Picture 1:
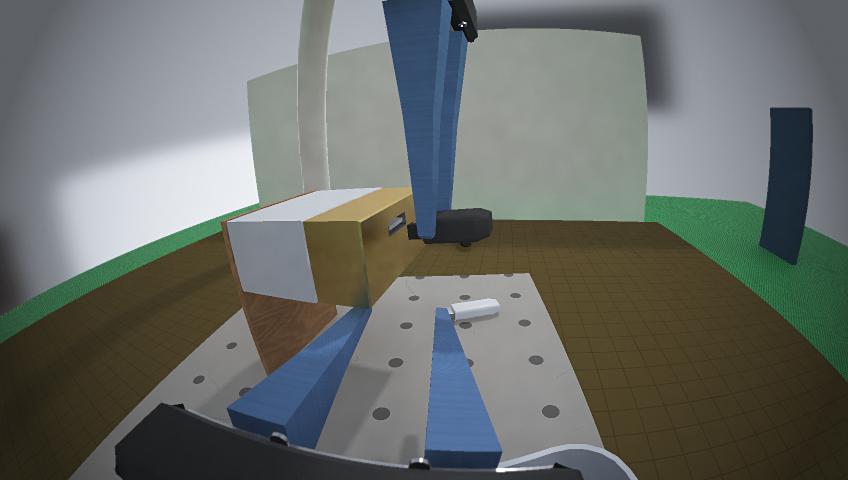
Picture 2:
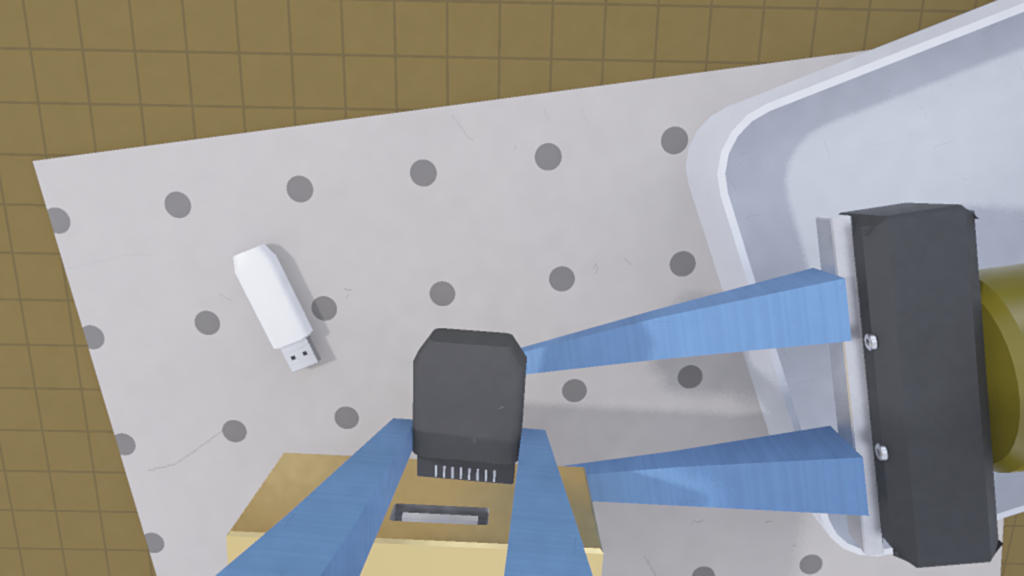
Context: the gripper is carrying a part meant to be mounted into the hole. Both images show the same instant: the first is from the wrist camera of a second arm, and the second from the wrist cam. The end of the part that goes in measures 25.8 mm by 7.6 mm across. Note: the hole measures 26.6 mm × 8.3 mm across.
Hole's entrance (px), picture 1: [397, 223]
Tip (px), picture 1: [415, 227]
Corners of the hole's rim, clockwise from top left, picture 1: [387, 222], [404, 211], [406, 224], [389, 237]
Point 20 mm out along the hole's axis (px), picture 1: [432, 223]
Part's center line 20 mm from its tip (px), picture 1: [452, 225]
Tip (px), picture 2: [466, 472]
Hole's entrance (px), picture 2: [440, 514]
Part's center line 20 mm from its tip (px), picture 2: [469, 406]
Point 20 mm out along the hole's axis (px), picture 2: [442, 447]
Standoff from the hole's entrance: 12.9 mm
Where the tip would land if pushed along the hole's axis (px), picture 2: [464, 515]
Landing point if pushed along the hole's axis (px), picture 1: [393, 227]
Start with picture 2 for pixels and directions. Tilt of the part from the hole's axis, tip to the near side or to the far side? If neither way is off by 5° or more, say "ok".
ok
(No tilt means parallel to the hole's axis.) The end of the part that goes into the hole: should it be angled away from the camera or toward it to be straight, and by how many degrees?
Toward the camera, 4°
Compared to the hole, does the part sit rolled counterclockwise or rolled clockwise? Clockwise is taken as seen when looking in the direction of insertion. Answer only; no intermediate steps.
Clockwise
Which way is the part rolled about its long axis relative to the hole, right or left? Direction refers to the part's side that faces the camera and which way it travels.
Left
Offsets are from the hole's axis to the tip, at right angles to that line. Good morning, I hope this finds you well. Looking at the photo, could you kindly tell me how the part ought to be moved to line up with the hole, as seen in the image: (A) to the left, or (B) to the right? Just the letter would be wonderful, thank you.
A
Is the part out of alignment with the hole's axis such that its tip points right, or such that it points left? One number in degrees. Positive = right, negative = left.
0
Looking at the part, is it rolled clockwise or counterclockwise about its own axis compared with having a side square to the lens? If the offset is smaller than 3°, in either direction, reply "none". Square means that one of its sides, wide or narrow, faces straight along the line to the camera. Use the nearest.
Clockwise
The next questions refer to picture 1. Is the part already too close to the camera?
Yes
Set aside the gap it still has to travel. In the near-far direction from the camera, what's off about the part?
It's too near the camera.
